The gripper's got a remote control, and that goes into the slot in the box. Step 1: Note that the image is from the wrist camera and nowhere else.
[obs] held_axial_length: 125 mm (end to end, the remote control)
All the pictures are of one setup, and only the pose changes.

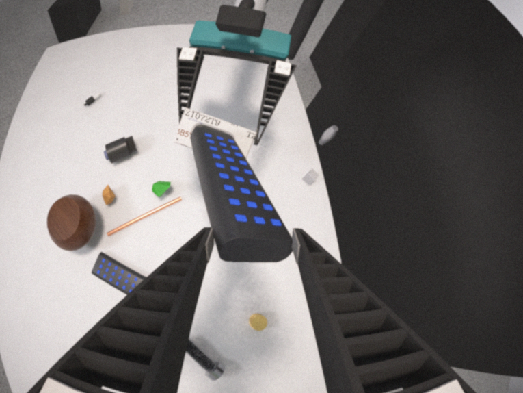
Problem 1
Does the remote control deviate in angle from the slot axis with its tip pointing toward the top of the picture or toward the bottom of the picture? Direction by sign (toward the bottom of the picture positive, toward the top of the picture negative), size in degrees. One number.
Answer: -23

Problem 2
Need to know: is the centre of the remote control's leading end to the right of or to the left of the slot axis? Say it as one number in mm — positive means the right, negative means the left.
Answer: 3.7

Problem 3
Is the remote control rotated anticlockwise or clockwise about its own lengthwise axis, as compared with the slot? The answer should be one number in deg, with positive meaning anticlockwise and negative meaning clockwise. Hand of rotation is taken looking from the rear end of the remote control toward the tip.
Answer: 0

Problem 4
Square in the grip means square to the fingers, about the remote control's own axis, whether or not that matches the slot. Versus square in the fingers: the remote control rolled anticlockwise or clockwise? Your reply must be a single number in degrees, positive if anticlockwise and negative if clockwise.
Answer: -25

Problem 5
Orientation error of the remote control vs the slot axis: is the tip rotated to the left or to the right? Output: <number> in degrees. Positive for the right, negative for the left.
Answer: -17

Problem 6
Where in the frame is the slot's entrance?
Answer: (212, 137)

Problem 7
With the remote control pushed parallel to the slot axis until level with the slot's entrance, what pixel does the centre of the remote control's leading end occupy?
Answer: (216, 138)

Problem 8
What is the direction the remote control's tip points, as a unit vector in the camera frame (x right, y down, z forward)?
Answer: [-0.33, -0.67, 0.66]

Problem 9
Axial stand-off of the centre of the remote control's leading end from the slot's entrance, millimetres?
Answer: Can't tell exactly from nearly end-on: probably 5 to 29 mm. A look from the side would settle it.

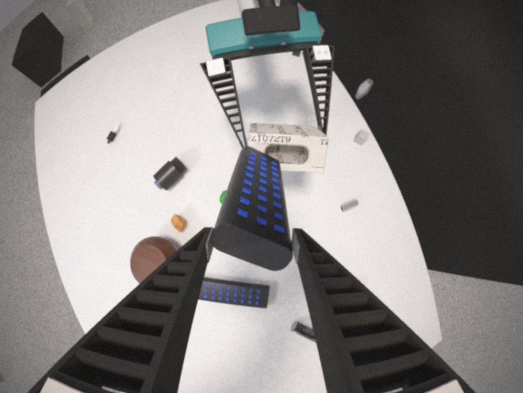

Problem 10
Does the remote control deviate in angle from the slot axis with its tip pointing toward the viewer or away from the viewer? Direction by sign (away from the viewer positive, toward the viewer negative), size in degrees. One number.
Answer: 1

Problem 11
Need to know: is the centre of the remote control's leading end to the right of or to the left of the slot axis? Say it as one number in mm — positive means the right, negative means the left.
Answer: -25.9

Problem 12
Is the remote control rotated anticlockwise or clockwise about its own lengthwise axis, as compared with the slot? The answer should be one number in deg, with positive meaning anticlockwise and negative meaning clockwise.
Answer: -25

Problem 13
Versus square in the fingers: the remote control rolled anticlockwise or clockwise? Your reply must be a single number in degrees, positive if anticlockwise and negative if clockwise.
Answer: -25

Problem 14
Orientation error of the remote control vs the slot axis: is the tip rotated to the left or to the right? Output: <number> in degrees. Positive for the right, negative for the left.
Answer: 2

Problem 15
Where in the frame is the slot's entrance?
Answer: (287, 155)

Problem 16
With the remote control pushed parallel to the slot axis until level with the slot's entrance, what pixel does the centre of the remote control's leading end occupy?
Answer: (259, 160)

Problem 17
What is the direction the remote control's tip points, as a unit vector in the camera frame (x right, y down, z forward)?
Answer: [0.02, -0.54, 0.84]

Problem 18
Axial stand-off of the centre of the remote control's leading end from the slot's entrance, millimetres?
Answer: Can't tell exactly at this size: probably 0 to 9 mm. A closer look would settle it.

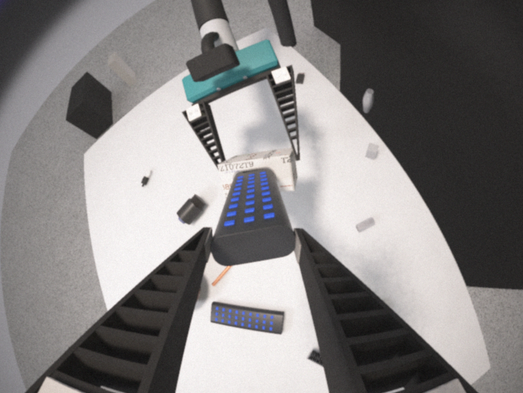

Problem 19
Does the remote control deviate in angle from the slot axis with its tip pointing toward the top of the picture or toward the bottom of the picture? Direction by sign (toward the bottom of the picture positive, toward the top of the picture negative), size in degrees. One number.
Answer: 1

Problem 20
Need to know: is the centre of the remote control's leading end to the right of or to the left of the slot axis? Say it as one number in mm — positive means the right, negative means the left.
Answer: 1.7

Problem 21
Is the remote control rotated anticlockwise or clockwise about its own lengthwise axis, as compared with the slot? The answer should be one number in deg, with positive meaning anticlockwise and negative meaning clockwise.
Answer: 1

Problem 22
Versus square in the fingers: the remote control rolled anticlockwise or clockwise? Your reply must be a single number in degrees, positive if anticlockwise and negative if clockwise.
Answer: 12

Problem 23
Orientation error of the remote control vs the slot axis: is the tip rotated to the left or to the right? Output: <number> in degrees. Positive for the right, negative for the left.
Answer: -13

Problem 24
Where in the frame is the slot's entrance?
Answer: (254, 179)

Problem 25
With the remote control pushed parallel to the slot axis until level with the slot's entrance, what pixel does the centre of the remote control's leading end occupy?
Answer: (255, 177)

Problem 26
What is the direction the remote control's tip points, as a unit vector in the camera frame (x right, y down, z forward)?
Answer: [-0.03, -0.40, 0.92]

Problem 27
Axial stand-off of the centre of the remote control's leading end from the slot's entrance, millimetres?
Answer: Can't tell exactly at this size: probably 0 to 17 mm. A closer look would settle it.

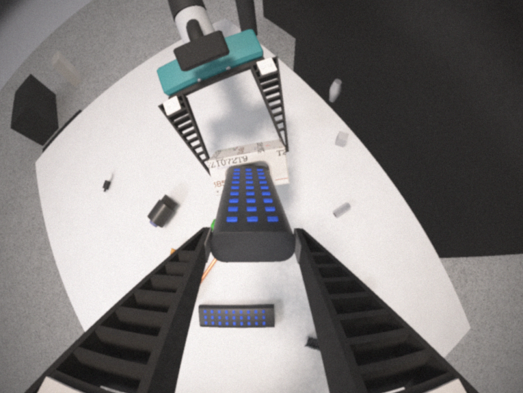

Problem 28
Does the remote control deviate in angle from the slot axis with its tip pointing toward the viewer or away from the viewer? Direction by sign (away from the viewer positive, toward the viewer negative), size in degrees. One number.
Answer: 1

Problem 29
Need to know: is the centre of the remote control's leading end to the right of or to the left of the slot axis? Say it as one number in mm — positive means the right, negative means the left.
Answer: -0.3

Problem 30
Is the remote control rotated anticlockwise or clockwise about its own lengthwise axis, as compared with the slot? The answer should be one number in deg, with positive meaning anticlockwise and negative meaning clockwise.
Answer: -11

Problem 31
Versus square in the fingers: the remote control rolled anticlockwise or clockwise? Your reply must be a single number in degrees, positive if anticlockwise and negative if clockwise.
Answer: 0

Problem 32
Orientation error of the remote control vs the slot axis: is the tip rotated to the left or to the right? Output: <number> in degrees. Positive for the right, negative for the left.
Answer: -2

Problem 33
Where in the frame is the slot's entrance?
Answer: (248, 174)

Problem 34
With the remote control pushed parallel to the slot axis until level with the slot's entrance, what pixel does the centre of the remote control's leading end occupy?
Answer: (248, 174)

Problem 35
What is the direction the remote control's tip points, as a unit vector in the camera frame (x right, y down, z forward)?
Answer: [-0.07, -0.44, 0.89]

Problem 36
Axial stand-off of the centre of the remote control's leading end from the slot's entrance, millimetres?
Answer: Can't tell exactly at this size: probably 0 to 9 mm. A closer look would settle it.
